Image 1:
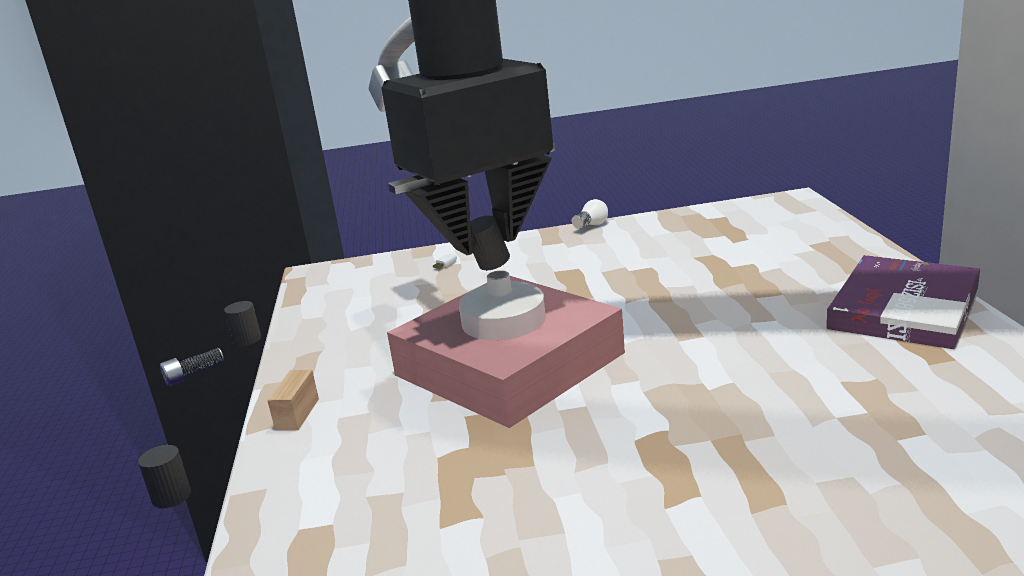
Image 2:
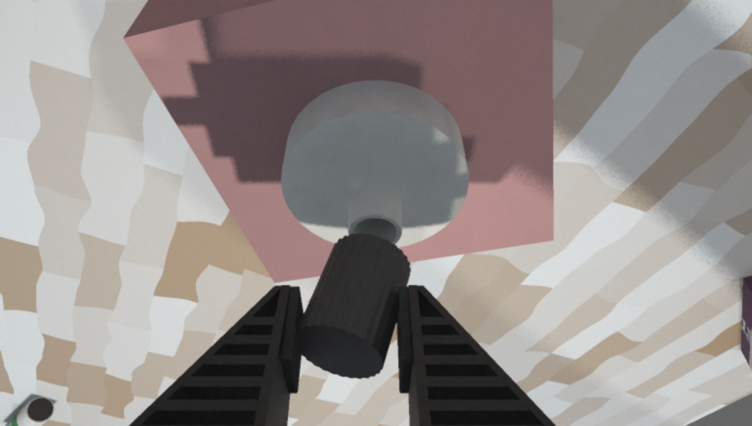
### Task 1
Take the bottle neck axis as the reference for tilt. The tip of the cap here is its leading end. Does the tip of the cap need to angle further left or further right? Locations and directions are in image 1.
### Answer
Further left
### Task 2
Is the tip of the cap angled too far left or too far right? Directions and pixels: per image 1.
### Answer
Too far right
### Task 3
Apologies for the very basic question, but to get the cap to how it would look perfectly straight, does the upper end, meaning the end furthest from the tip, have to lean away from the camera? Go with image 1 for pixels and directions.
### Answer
Yes
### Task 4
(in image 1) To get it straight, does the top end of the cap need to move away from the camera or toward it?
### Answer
Away
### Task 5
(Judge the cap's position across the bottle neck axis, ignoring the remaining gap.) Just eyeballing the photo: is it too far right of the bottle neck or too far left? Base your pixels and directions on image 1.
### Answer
It's too far left.
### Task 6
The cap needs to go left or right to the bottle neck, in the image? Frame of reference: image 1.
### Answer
Right
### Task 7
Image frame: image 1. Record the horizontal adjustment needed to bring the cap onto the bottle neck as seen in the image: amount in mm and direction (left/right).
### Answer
1 mm right
